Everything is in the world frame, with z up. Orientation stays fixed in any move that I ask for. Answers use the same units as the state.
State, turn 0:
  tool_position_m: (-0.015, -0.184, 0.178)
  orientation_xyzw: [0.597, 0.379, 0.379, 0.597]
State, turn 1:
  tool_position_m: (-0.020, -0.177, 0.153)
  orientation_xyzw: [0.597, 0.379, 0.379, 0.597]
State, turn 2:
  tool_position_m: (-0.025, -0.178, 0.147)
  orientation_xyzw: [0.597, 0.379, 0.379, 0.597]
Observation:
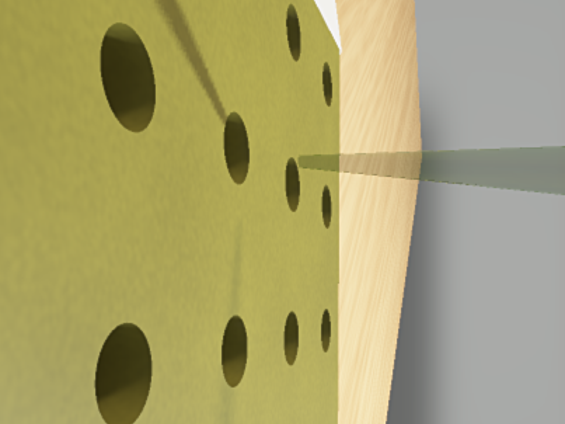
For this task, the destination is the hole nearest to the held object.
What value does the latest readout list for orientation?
[0.597, 0.379, 0.379, 0.597]

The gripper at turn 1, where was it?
(-0.020, -0.177, 0.153)
